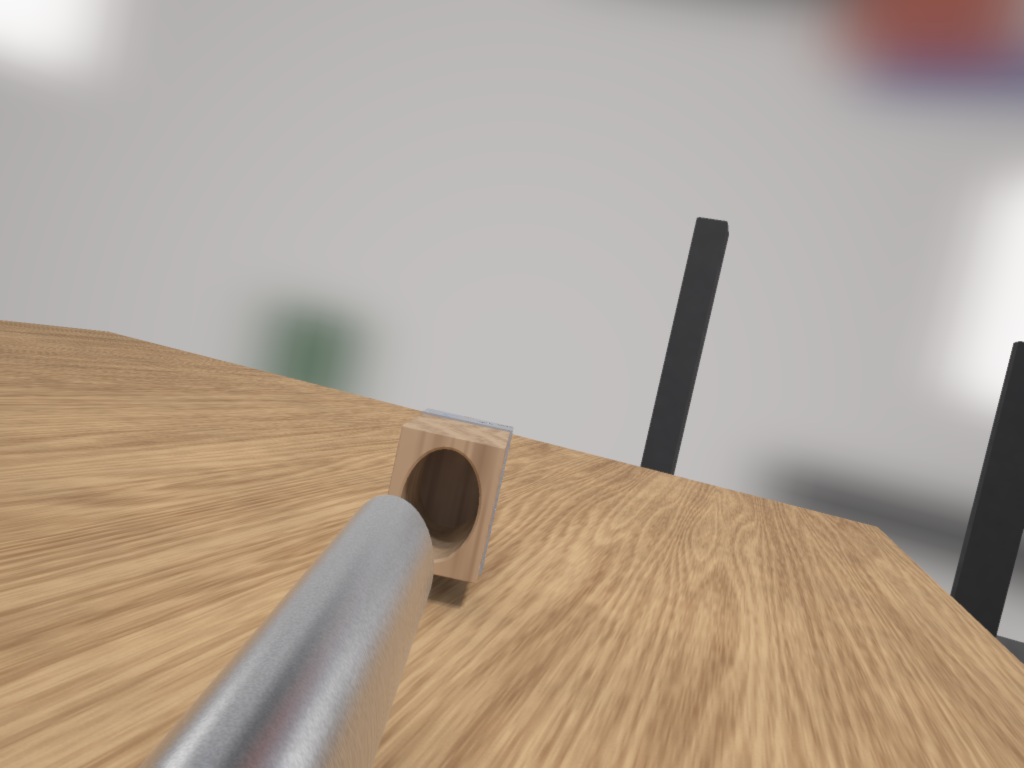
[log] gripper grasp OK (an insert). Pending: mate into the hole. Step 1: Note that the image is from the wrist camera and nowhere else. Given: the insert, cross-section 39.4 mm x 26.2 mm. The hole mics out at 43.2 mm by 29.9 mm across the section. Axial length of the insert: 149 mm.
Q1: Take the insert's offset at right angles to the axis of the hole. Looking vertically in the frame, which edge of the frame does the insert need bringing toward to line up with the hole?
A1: The top edge

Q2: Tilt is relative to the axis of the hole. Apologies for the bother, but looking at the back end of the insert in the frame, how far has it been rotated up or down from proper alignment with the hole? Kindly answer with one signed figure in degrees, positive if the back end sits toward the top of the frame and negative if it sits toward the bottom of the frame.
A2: -3°

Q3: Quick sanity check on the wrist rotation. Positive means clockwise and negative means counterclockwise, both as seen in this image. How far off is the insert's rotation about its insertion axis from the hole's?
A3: -11°

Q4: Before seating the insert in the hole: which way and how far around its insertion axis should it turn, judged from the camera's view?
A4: clockwise 11°

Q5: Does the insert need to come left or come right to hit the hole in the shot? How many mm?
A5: Right, 4.9 mm

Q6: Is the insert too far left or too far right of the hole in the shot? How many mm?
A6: Left, 4.9 mm
